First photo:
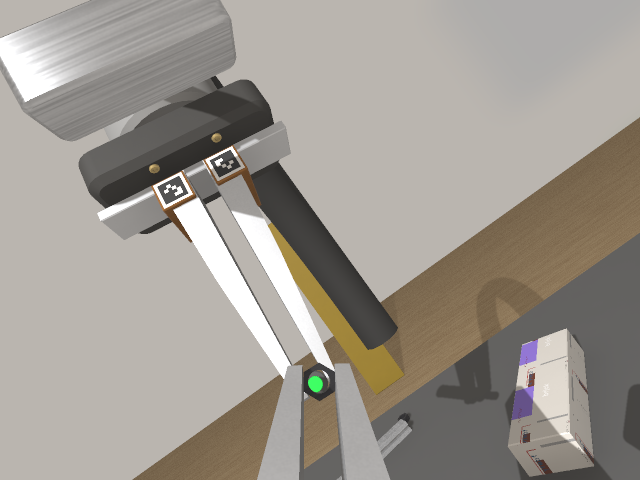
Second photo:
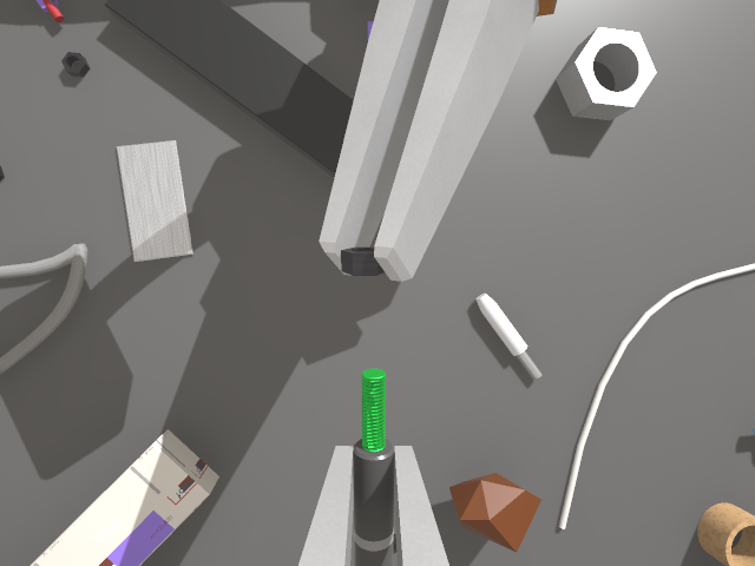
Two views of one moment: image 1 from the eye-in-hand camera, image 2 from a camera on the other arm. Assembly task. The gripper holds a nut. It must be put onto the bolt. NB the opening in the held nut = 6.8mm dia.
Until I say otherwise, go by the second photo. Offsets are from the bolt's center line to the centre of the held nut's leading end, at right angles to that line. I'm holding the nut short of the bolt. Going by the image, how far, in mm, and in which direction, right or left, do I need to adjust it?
1.8 mm, right

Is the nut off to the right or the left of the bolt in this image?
The left

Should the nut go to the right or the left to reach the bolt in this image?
The right
